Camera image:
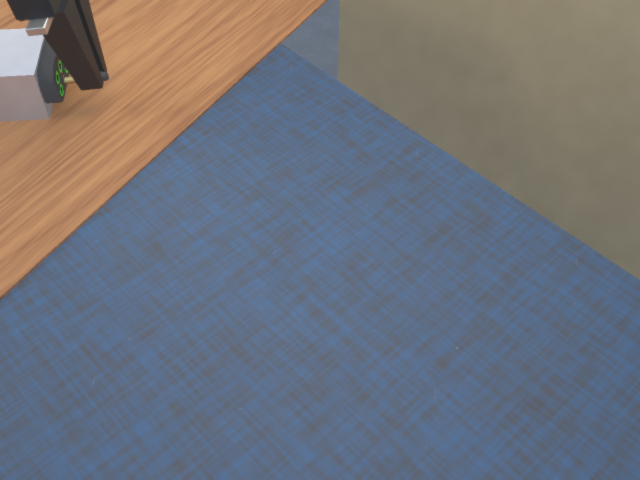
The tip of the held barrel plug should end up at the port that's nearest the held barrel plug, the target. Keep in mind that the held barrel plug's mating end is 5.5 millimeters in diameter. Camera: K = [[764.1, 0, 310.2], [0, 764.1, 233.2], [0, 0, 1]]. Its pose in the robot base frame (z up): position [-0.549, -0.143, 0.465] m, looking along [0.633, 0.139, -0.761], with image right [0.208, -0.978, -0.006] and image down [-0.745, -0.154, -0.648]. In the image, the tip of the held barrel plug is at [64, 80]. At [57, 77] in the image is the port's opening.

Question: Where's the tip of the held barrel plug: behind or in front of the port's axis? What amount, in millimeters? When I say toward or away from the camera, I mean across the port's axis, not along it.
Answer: Unclear from this view: probably between 13.0 mm in front and 1.0 mm behind. I'd look again from closer, or from another side.
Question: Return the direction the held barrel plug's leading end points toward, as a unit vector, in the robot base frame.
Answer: [-0.20, 0.97, -0.12]
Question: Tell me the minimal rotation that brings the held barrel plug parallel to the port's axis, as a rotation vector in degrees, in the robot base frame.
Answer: [7, 2, 4]
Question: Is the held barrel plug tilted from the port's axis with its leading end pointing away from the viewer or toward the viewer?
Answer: away
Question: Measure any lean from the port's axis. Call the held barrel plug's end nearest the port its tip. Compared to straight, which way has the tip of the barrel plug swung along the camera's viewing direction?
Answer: Away from the camera
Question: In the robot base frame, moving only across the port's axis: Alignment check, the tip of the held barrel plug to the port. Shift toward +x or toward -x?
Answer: +x
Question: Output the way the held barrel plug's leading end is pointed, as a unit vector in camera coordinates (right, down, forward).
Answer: [-0.99, 0.08, 0.10]
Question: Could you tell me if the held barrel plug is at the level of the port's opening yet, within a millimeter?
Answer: no
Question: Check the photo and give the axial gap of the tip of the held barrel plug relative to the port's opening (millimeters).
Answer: 6.4
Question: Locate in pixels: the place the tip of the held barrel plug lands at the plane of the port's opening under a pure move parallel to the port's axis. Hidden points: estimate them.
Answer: [56, 81]
